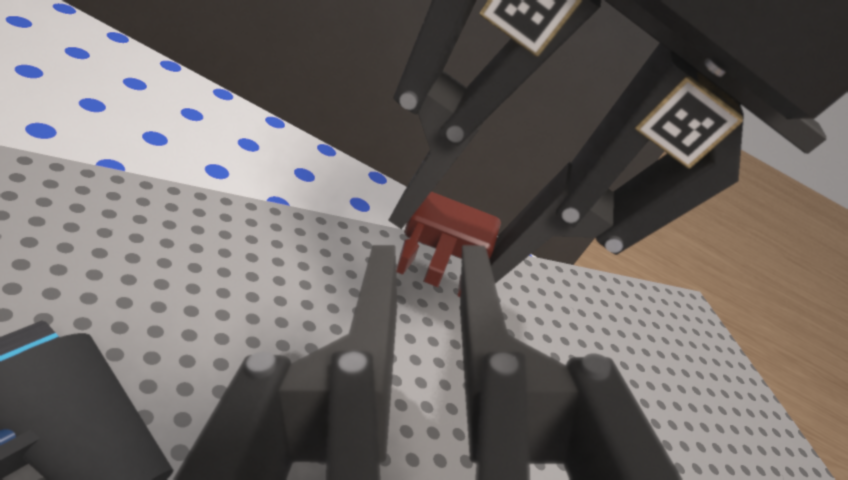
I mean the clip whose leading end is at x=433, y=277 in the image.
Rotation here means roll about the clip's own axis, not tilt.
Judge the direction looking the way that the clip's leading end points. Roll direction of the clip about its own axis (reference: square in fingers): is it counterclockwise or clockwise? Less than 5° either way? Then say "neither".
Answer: Clockwise

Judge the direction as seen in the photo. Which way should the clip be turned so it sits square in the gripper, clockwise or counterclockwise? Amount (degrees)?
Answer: Clockwise, 16°

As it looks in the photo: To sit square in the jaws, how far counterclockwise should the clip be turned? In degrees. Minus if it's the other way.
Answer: -16
